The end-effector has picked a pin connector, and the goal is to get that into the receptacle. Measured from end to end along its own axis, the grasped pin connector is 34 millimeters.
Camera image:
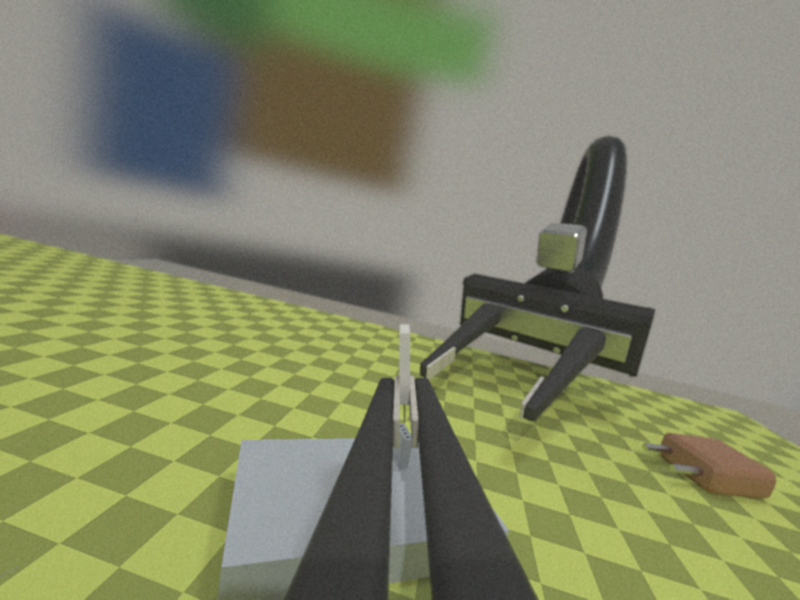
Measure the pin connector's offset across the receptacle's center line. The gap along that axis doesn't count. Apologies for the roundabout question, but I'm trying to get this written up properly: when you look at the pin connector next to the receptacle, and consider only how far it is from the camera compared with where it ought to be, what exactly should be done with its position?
Move it farther from the camera
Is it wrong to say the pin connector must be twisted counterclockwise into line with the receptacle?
No
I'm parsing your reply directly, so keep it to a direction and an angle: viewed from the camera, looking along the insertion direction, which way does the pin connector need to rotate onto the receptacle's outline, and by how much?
counterclockwise 18.8°
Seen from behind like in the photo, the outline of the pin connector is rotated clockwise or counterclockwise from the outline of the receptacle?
clockwise
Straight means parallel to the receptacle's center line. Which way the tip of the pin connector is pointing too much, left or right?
It points too much to the right.
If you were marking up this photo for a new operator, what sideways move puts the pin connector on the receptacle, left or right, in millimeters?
Right, 1 mm
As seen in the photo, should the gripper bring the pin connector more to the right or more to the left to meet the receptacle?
It should bring it more to the right.
